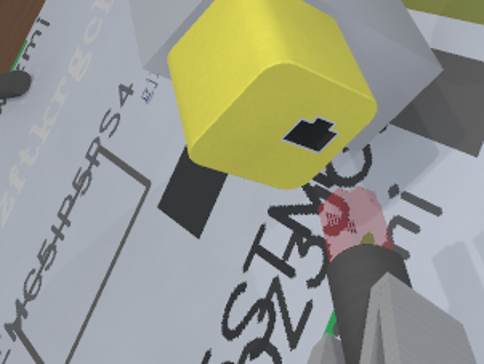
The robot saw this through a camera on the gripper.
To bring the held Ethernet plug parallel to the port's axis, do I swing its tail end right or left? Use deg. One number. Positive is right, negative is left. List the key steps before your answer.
Tip at (349, 204)
10 mm back along its center line: (359, 244)
If it were straight, that would be at (365, 244)
The difference has a component of 5.2 px left
At about 5.16 px/mm, that's 5.2 / 5.16 = 1.0 mm
Its tail end leans asin(1.0 / 10) = 6° that way, so its tip points right
Answer: 6
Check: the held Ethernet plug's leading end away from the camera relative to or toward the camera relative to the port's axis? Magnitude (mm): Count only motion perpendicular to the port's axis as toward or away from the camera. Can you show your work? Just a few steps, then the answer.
Tip at (349, 204), port at (310, 136)
Gap along the axis ≈ 29.2 mm
Pushed straight in, it lands at (309, 106)
Its miss has a component of 27.6 px toward the camera
Scale that way ≈ 2.73 px/mm
Offset = 27.6 / 2.73 = 10.1 mm
Answer: 10.1 mm toward
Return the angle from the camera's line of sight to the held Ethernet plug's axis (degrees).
52
